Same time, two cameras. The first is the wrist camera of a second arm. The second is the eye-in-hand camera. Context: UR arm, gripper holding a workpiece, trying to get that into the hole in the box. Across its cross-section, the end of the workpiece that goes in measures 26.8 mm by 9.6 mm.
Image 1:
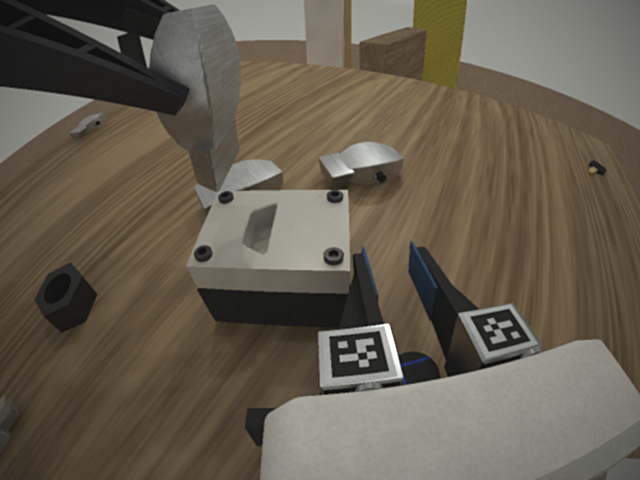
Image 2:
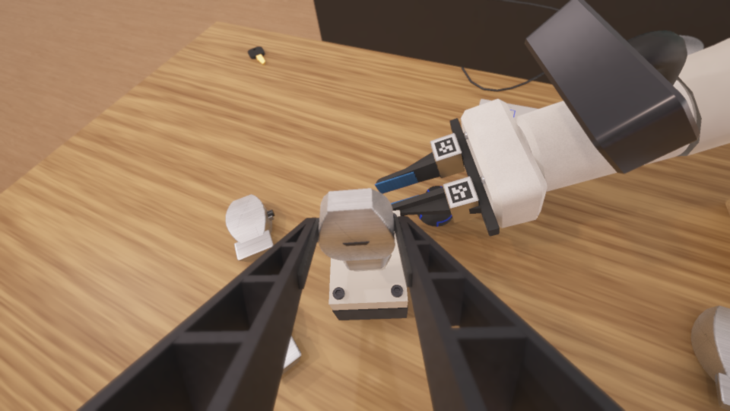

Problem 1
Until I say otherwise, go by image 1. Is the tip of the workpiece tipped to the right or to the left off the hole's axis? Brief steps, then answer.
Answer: Tip at (217, 169)
50 mm back along its center line: (191, 19)
If it were straight, that would be at (184, 21)
The difference has a component of 7.9 px to the right
At about 3.69 px/mm, that's 7.9 / 3.69 = 2.1 mm
Its top leans asin(2.1 / 50) = 2° that way, so its tip points to the left
=> Left
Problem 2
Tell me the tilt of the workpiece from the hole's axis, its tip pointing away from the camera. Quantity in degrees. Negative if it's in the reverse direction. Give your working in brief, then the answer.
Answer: If it were straight, the workpiece would be seen about 60° from end-on
It's seen about 60° from end-on
Its top leans 60 - 60 = 0°
=> 0
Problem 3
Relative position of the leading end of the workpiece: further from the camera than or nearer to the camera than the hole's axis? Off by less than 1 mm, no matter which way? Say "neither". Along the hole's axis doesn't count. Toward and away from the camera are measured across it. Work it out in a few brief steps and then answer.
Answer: Image 1: tip at (217, 169), hole at (258, 226)
Image 2: tip at (365, 261), hole at (368, 262)
Let g be the gap along the axis, d the offset away from image 1's camera, and s the offset to the right in image 1
s ≈ -9.5 mm
In image 1 it looks 21.9 mm out along the axis: 0.75 g + 0.67 d + 0.04 s = 21.9
In image 2 it looks -1.6 mm across the axis (right is positive): -0.97 d - 0.23 s = -1.6
Solving: g = 26.2 mm, d = 3.9 mm
=> Further
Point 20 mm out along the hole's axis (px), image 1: (249, 183)
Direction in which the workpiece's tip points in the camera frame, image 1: [0.00, 0.71, 0.70]
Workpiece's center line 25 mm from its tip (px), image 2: (359, 237)
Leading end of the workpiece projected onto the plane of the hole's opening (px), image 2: (369, 278)
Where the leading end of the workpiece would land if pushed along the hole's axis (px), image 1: (233, 226)
